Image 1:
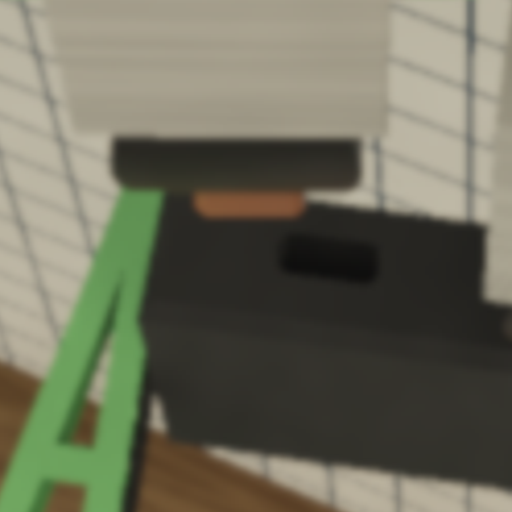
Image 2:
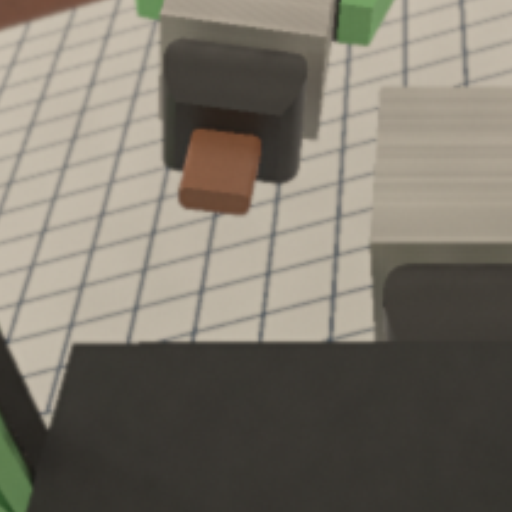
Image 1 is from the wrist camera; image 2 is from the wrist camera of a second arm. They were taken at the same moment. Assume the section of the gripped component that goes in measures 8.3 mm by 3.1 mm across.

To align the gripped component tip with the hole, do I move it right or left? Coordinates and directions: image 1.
Right
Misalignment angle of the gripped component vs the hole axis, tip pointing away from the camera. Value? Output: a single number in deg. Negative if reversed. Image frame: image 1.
-0.2
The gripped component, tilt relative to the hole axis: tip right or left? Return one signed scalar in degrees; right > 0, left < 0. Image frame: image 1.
-0.9
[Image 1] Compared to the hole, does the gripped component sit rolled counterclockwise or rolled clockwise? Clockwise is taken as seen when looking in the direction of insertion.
Counterclockwise
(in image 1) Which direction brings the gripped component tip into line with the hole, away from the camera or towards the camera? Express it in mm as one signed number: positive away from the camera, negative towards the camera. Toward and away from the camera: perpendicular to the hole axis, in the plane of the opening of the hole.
4.6
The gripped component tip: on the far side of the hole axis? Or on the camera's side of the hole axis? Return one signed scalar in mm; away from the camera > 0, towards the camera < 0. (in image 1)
-4.6
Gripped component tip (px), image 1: (251, 198)
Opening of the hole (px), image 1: (328, 258)
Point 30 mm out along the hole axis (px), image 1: (317, 112)
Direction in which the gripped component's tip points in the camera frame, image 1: [-0.01, 0.50, 0.87]
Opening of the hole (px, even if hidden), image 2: (233, 386)
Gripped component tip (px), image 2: (213, 202)
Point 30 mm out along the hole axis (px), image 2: (258, 224)
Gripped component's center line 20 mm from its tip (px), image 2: (233, 111)
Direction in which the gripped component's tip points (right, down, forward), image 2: [0.00, 0.70, -0.71]
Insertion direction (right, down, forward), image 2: [0.01, 0.71, -0.71]
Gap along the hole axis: 25.8 mm
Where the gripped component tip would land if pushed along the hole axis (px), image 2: (186, 343)
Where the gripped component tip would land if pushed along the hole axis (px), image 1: (268, 316)
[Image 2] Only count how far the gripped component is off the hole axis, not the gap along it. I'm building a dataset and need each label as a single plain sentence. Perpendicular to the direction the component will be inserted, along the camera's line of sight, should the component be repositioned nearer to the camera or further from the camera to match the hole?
It should be repositioned further from the camera.
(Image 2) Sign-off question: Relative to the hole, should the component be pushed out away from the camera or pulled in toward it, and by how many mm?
Out away from the camera, 4.7 mm
